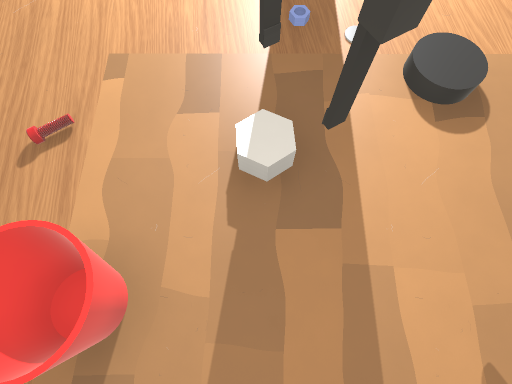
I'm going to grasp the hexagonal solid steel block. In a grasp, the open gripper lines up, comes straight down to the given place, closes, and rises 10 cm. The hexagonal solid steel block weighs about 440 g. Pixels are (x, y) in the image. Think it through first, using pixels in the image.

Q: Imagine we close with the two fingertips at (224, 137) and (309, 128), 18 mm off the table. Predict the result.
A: Way in: clear.
The fingers overlap it by 11 mm from their tips.
Width at the pads: 47 mm
Once gripped, the pads press on it head-on.
Weight: about 440 g
Center of mass: (264, 145), 11 mm horizontally from the middle of where it's gripped
The pads can hold that.
Answer: It's held firmly, and lifts cleanly.
